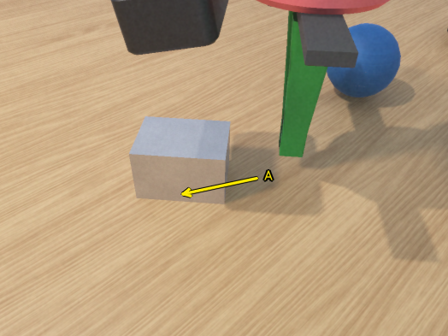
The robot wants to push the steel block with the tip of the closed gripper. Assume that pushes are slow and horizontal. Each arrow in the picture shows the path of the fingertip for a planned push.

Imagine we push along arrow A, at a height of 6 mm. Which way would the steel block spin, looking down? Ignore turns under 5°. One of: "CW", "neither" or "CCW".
CW

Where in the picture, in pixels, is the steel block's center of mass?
(183, 159)

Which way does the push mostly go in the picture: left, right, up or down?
left

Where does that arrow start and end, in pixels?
From (256, 178) to (183, 193)
